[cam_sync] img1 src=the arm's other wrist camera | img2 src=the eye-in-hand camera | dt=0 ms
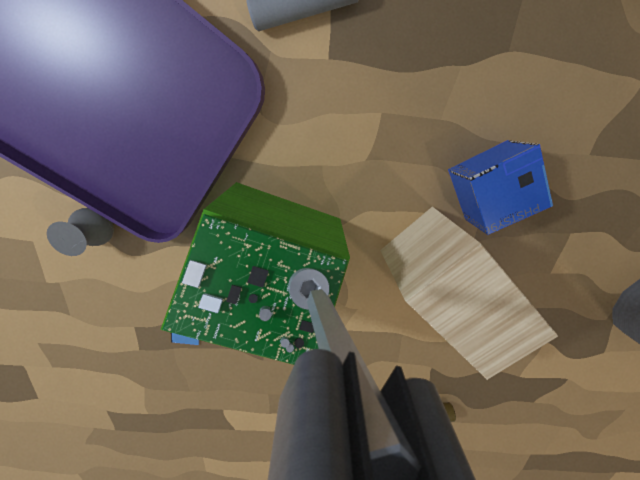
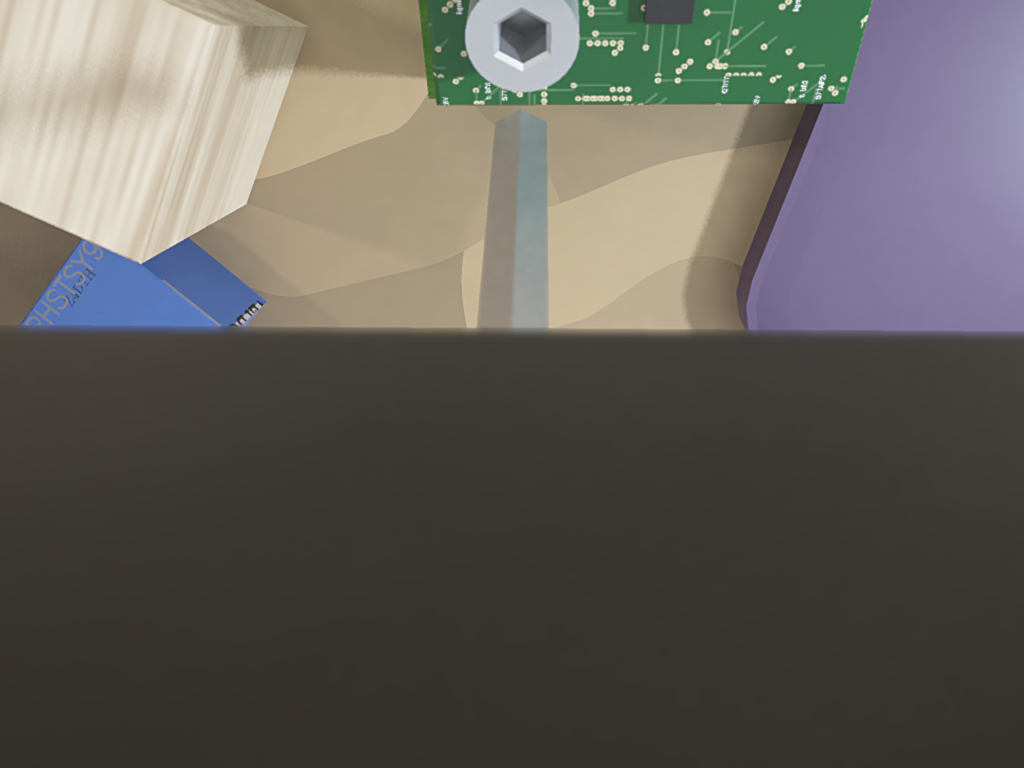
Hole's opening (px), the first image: (309, 289)
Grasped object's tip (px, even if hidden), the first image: (317, 298)
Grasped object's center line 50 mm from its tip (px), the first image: (344, 365)
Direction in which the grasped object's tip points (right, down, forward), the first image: [-0.12, -0.08, 0.99]
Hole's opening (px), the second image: (522, 39)
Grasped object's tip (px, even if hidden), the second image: (521, 134)
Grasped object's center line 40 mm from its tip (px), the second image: (514, 295)
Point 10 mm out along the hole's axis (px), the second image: (520, 70)
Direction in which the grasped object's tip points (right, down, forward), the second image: [0.03, -0.65, 0.76]
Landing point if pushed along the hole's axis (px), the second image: (526, 39)
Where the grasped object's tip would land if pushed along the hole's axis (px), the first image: (308, 289)
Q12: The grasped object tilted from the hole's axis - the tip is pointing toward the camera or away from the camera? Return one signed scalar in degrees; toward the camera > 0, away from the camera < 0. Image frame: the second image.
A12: -7
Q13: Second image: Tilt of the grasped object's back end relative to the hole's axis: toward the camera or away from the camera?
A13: Toward
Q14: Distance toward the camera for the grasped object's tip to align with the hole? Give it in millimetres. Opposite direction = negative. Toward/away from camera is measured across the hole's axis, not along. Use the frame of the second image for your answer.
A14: -0.1
